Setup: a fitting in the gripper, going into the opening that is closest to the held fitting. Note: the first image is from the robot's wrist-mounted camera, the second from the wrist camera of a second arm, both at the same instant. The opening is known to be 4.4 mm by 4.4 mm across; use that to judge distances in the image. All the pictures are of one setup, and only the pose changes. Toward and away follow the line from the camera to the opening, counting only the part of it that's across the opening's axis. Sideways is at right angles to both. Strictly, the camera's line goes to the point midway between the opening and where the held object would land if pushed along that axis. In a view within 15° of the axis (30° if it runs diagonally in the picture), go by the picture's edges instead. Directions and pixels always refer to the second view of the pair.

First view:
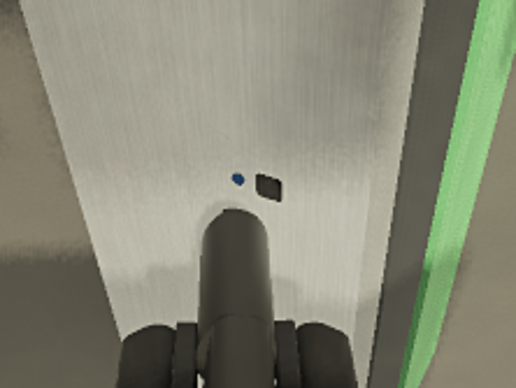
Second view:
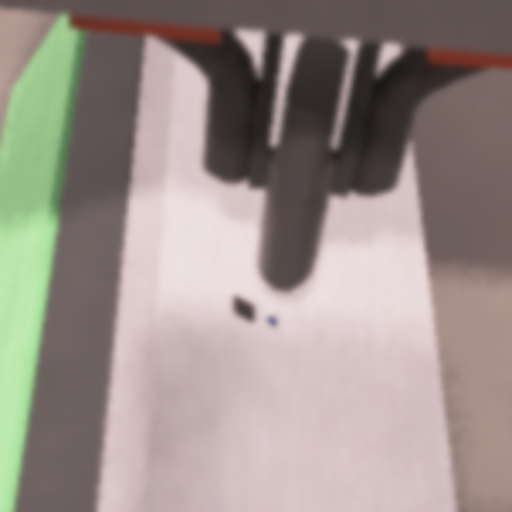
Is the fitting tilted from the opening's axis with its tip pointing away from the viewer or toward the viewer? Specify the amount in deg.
Away, 26°
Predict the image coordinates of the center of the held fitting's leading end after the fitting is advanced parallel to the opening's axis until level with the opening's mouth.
(254, 314)
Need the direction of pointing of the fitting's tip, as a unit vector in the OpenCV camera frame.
[-0.03, 0.52, 0.86]

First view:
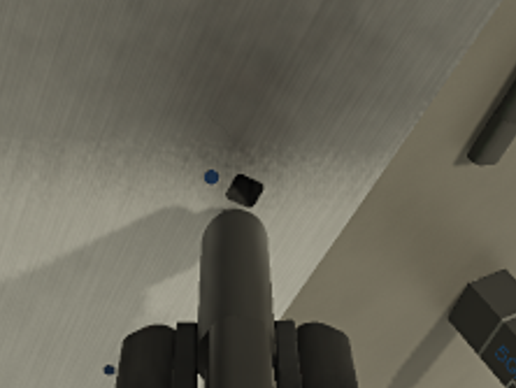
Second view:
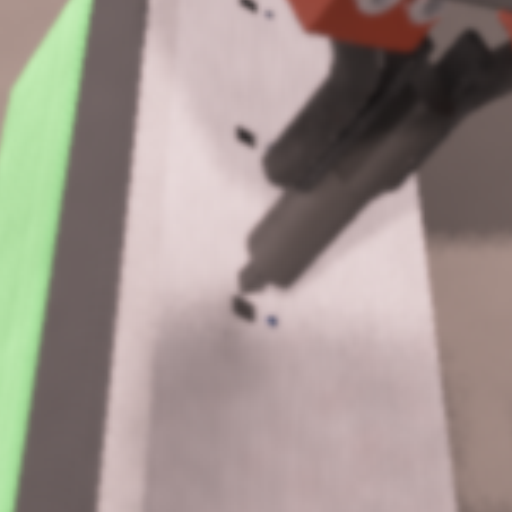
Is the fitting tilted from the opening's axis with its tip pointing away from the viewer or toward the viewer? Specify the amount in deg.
Away, 1°
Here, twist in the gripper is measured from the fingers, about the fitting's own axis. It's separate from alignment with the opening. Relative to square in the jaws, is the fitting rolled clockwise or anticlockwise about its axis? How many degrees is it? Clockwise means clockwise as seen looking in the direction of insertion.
Clockwise, 7°
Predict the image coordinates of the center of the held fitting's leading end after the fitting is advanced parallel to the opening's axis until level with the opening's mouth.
(243, 290)
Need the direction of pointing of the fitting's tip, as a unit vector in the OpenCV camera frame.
[-0.49, 0.56, 0.66]

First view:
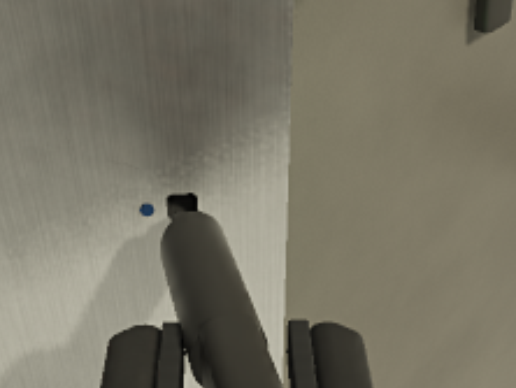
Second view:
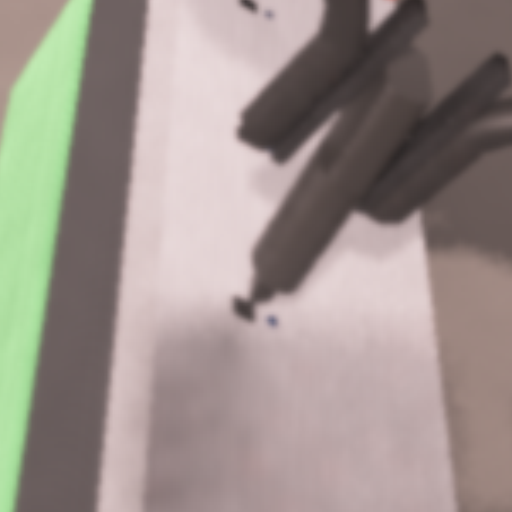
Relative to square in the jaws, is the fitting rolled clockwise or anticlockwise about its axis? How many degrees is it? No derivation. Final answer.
0°
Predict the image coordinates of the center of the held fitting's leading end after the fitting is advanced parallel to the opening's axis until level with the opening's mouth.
(244, 308)
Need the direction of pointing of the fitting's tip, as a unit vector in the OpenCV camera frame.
[-0.39, 0.60, 0.70]

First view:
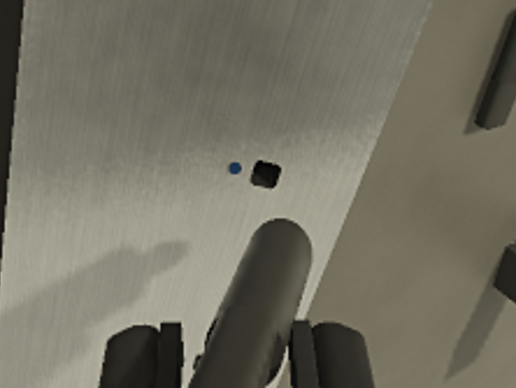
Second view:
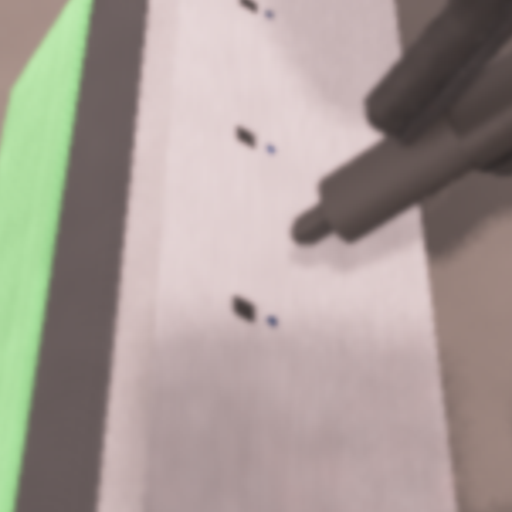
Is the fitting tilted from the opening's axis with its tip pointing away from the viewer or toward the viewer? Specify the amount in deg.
Toward, 9°
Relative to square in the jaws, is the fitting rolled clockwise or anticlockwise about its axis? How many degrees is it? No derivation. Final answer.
Clockwise, 8°
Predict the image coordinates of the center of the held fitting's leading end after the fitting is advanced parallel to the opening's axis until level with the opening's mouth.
(230, 303)
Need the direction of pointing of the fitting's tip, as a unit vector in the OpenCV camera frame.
[-0.73, 0.45, 0.51]
